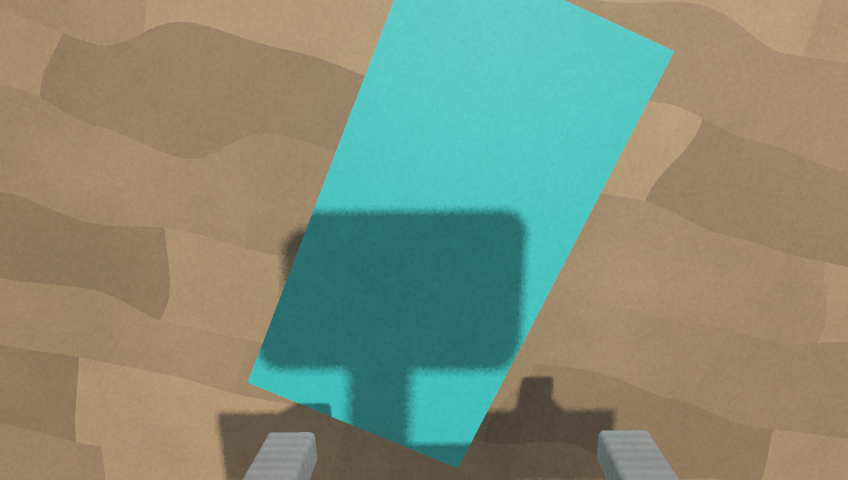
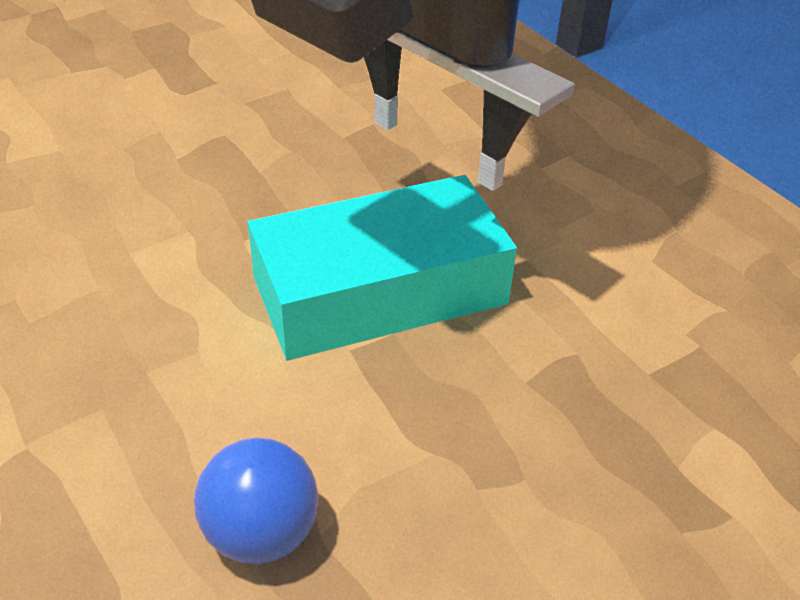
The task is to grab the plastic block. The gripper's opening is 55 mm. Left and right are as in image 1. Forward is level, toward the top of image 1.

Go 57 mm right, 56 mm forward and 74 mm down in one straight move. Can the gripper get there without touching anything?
No.
